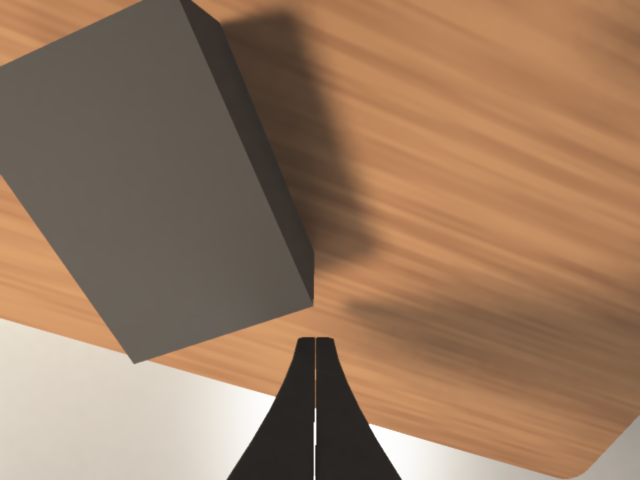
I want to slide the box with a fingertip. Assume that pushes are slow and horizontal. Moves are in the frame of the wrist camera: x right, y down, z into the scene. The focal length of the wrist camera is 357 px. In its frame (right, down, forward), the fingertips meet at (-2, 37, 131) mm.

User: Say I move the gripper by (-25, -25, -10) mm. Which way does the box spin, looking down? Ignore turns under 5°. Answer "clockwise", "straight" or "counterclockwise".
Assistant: straight

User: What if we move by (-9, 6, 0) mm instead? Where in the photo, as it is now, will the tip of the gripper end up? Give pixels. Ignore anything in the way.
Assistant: (290, 357)
